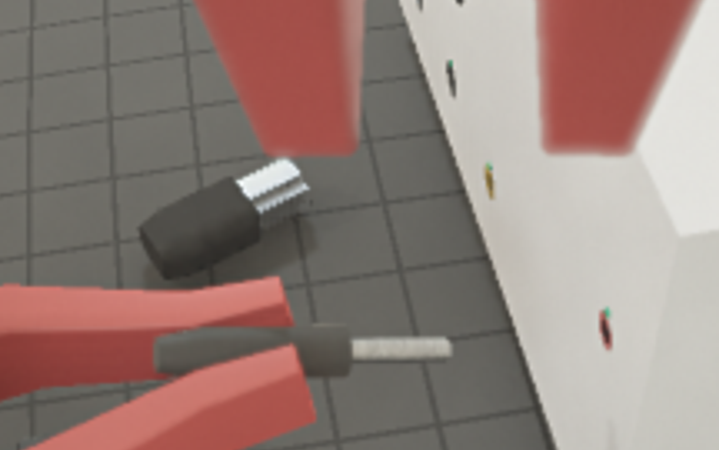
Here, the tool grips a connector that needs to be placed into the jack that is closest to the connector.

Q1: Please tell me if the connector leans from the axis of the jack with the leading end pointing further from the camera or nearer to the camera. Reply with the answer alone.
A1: Further

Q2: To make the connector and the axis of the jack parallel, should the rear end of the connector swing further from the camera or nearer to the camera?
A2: Further

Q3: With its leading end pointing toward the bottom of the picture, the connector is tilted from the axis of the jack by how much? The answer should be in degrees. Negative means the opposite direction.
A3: 9

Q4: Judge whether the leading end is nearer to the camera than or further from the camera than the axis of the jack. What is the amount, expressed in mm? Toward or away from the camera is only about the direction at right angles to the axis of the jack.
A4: 3 mm nearer

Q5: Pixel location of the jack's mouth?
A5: [605, 331]

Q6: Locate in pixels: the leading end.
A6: [448, 349]

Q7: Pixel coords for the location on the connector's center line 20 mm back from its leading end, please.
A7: [332, 351]

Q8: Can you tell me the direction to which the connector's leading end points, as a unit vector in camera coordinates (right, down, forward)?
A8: [0.92, 0.00, 0.39]

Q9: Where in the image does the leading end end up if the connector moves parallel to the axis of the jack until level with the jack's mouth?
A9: [607, 319]

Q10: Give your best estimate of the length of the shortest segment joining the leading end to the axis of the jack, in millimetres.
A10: 3
